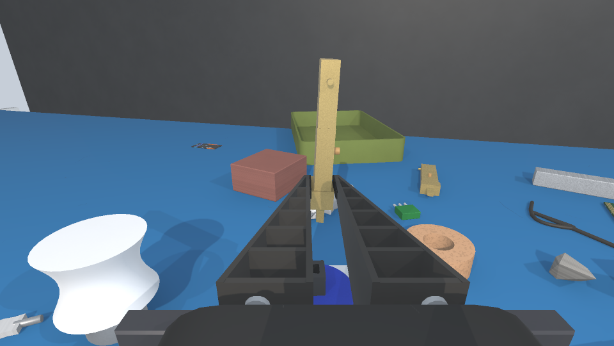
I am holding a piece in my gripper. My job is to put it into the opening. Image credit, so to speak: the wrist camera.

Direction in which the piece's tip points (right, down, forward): [-0.04, 0.92, 0.38]
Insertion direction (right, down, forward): [0.01, 0.93, 0.36]
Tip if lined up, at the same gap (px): [315, 226]
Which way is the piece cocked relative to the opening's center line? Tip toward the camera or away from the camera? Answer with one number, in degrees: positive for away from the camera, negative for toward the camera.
1
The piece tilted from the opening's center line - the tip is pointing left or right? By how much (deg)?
Left, 2°
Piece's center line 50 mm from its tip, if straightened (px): [320, 123]
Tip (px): [319, 219]
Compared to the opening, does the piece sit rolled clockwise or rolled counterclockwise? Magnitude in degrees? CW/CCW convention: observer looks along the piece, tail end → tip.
Unclear from this view: probably between 17° clockwise and 11° counterclockwise. A closer look or another angle would help.
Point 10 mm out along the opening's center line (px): [315, 252]
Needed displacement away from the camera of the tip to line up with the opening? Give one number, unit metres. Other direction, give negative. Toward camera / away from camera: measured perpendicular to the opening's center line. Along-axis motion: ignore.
-0.0071
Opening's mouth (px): [314, 268]
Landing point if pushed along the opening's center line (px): [319, 259]
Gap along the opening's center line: 0.0252 m
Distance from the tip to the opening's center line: 0.0074 m
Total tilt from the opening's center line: 3°
